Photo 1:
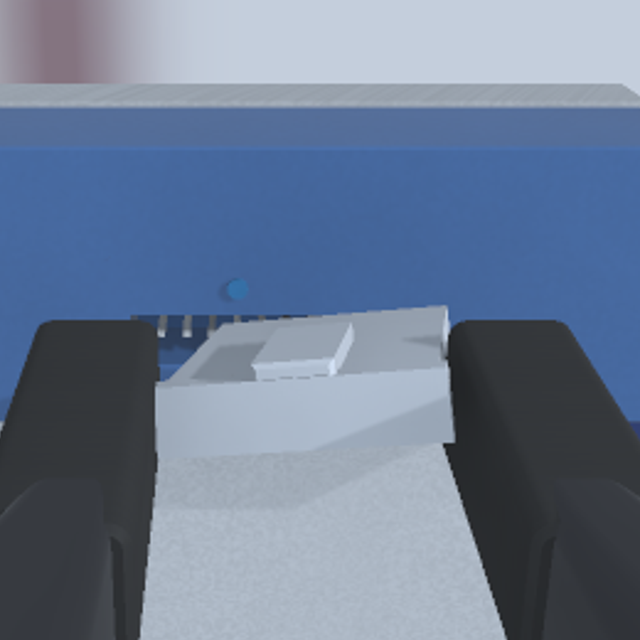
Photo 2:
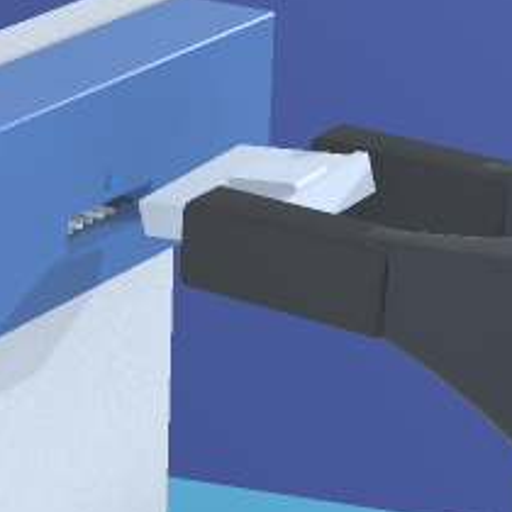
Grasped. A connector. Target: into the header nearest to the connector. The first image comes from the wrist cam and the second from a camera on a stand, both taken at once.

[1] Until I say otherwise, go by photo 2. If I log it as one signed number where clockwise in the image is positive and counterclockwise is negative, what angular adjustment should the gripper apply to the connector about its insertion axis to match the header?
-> 9°
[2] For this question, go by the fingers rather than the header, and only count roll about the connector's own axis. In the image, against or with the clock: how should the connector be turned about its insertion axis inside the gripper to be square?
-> with the clock
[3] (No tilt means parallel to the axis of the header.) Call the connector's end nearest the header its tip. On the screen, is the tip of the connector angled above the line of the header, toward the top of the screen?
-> No
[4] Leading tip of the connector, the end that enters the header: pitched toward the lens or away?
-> Away
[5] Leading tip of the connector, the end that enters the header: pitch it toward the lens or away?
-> Toward the lens
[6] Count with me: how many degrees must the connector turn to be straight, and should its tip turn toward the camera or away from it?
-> 15 degrees, toward the camera.
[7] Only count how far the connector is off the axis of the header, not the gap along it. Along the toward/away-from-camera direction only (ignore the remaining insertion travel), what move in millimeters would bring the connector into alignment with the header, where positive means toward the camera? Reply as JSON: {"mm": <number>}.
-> {"mm": 7}
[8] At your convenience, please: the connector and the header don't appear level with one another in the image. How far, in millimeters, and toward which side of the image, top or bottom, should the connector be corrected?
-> Toward the bottom, 6 mm
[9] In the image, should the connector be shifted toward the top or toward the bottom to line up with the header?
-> Toward the bottom
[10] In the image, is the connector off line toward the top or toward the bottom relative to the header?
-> Toward the top
